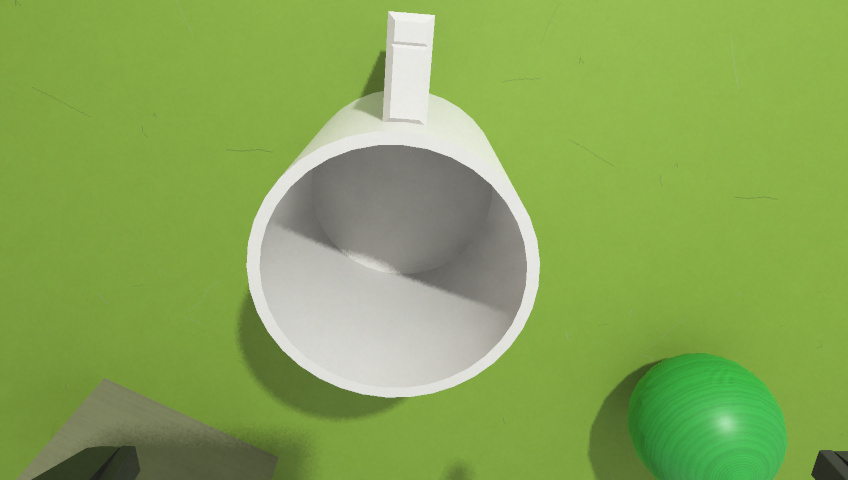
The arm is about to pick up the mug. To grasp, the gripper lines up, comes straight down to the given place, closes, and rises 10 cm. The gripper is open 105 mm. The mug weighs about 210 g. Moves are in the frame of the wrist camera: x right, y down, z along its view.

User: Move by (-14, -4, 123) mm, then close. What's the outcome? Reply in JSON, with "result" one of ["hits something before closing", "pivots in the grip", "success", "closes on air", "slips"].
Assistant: {"result": "slips"}

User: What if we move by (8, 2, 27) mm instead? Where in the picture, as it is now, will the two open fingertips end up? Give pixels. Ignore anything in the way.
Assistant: (246, 418) and (763, 421)

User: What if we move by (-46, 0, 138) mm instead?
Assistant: (195, 324) and (460, 327)
